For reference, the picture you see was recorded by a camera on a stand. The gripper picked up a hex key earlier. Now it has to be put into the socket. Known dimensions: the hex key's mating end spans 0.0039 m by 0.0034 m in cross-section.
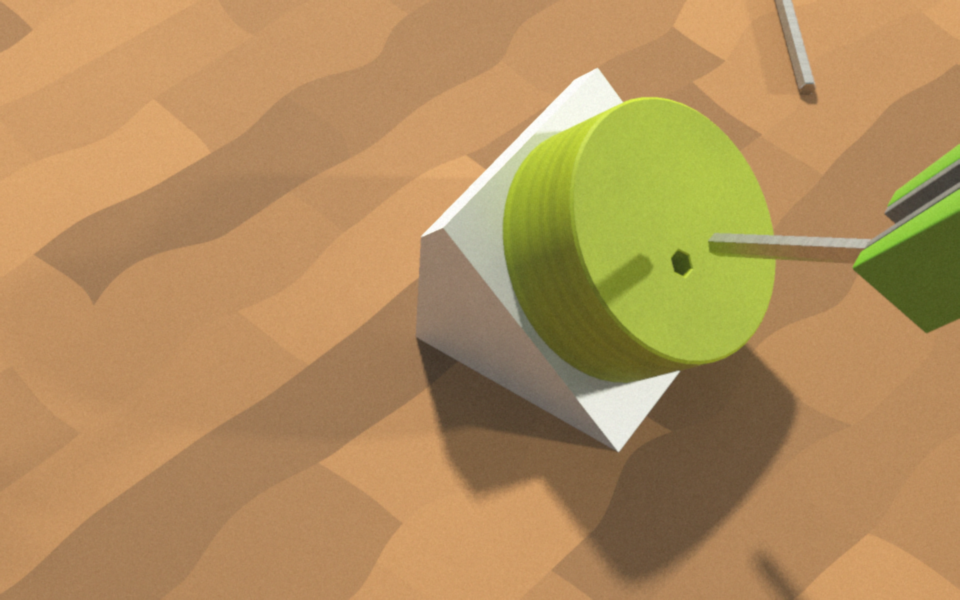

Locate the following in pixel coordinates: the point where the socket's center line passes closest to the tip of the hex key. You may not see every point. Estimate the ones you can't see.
(719, 250)

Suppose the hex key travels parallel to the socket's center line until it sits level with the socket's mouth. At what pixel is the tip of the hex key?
(677, 257)

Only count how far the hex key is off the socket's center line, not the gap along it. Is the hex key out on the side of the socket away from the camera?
No

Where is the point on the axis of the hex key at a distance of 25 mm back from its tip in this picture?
(832, 250)

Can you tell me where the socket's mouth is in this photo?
(681, 263)

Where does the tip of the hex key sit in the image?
(714, 244)

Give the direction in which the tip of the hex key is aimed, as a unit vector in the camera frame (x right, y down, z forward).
[-0.60, -0.06, 0.80]

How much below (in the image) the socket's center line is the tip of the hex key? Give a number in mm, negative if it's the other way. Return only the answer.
-1.2

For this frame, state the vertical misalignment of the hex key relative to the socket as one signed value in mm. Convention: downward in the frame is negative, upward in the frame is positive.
+1.2 mm

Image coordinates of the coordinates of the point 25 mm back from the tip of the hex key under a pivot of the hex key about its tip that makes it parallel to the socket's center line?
(828, 205)

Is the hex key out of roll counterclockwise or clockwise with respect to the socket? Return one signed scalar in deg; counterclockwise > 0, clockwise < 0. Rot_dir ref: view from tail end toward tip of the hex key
4.7
